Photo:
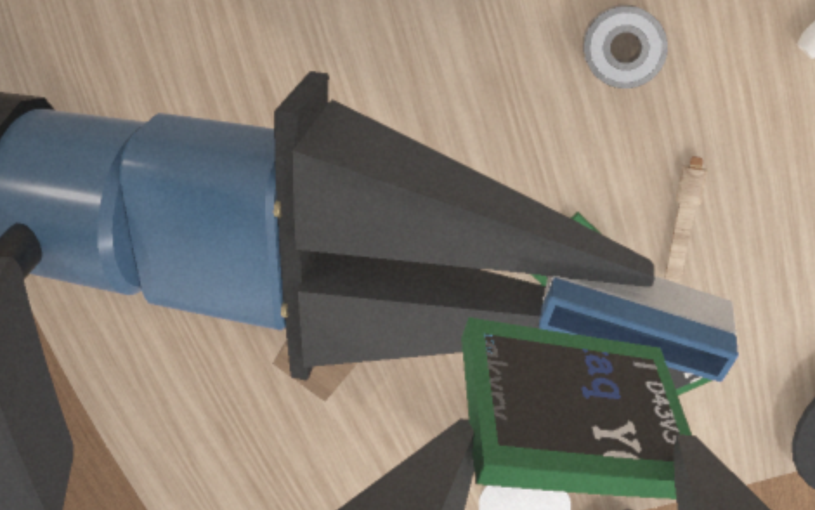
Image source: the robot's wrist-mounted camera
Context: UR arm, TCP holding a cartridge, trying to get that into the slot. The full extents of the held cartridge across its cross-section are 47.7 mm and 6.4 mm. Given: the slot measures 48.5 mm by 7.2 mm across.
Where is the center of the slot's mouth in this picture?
(639, 342)
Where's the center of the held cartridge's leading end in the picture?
(564, 342)
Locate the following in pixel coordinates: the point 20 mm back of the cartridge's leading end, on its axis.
(578, 405)
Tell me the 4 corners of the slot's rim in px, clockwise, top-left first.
(555, 305), (729, 358), (717, 376), (547, 325)
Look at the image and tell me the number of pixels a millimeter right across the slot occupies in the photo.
3.8
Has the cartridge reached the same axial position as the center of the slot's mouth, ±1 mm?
no
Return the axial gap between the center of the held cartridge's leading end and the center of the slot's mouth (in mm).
17.3
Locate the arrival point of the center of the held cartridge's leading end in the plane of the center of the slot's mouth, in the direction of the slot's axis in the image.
(570, 296)
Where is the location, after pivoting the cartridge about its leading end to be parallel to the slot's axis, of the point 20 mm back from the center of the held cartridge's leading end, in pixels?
(555, 404)
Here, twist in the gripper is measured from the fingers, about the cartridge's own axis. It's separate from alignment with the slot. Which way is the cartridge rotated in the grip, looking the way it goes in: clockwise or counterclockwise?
clockwise
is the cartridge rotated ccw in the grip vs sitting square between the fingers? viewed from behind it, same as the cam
no
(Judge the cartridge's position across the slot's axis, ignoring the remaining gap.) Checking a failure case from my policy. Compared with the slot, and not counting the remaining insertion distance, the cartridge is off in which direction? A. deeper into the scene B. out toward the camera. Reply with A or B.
B
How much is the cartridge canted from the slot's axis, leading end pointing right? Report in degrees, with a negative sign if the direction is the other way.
-15
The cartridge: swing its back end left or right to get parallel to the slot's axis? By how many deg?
15° left
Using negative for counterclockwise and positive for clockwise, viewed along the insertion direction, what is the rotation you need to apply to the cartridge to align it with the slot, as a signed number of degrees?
-2°
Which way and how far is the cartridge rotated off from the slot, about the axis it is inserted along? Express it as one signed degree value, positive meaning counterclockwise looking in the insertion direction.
-2°
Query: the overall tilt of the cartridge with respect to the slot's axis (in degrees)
15
